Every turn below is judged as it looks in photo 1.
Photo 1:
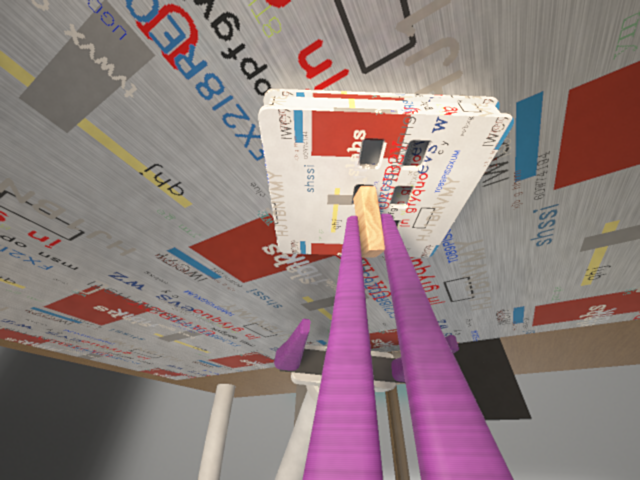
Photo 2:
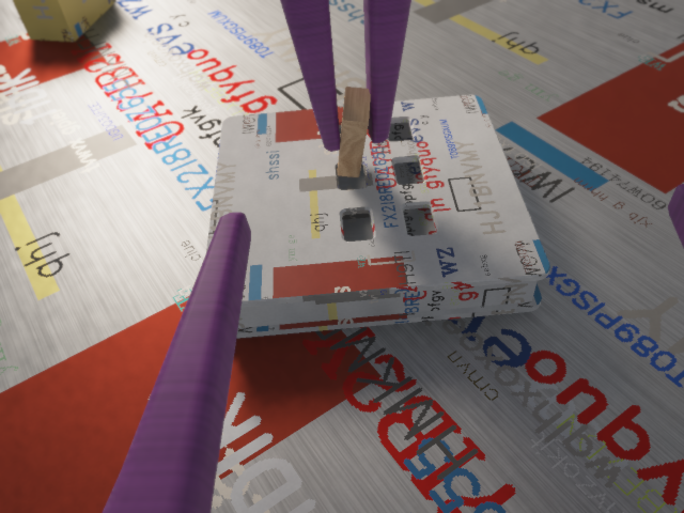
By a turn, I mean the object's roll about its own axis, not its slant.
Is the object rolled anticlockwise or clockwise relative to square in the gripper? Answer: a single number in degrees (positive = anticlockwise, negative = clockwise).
-16.3

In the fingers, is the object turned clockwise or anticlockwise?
clockwise

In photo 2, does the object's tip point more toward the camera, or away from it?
away
